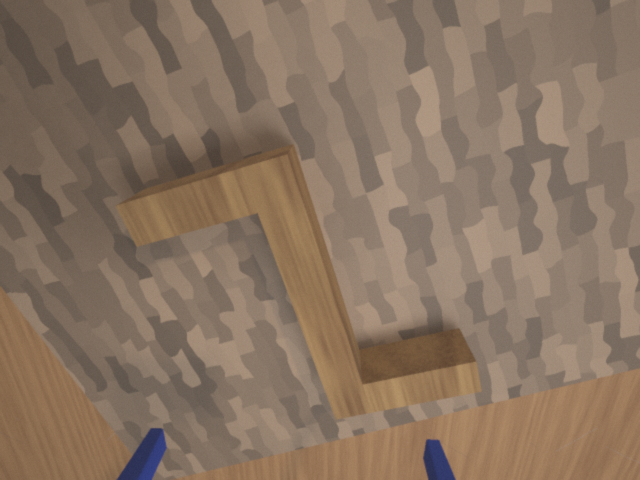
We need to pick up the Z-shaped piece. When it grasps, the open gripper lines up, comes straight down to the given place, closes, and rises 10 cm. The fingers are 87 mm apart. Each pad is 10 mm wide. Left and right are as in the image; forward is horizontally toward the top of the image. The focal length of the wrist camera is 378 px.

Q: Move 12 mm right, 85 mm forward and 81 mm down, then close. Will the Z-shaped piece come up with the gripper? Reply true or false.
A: false

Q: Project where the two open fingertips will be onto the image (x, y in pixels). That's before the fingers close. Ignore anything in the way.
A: (235, 144) and (430, 149)

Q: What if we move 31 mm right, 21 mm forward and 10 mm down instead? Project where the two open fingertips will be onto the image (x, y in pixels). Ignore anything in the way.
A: (258, 368) and (518, 378)

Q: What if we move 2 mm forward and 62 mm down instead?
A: (216, 326) and (396, 332)

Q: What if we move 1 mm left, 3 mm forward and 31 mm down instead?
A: (193, 367) and (406, 375)

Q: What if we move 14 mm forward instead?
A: (158, 407) and (429, 418)

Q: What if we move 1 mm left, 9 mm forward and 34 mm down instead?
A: (193, 350) and (407, 358)

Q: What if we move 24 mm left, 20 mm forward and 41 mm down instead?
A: (142, 317) and (349, 324)

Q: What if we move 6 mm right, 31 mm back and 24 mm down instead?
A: (212, 442) and (417, 451)
